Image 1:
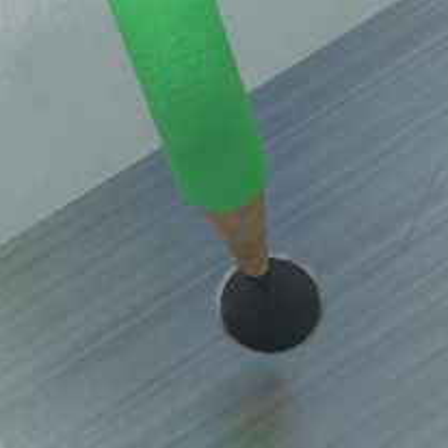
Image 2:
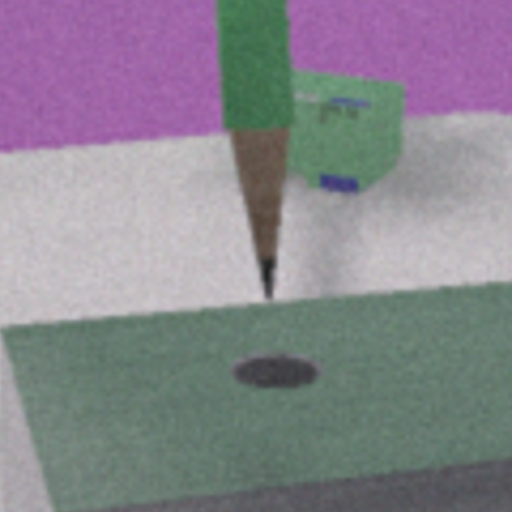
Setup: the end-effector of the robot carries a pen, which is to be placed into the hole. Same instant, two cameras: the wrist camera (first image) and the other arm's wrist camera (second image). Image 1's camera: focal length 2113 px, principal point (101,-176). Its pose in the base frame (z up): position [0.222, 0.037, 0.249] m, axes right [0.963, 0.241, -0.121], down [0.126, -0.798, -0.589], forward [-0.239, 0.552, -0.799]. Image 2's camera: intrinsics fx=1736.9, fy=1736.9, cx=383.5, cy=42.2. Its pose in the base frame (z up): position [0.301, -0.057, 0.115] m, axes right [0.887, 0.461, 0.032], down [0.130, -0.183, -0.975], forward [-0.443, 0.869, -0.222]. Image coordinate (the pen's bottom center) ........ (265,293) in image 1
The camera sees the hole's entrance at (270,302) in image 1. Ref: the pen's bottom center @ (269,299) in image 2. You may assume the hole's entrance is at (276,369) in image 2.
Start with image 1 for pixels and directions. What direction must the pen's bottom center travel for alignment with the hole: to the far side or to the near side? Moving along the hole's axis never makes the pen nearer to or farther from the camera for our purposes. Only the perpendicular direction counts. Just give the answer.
far side
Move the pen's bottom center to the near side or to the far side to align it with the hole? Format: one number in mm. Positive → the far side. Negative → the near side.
+4.0
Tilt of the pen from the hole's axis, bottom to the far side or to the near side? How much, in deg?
near side, 10°
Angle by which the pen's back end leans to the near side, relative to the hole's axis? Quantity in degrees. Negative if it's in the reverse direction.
-10
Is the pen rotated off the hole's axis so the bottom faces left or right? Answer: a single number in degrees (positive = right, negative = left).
+7
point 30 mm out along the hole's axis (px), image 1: (253,184)
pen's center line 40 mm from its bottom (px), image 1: (186,69)
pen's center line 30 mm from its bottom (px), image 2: (255,72)
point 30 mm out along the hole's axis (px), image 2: (280,156)
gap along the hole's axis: 11.6 mm
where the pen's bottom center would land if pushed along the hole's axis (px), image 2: (267,381)
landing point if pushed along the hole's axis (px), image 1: (272,335)
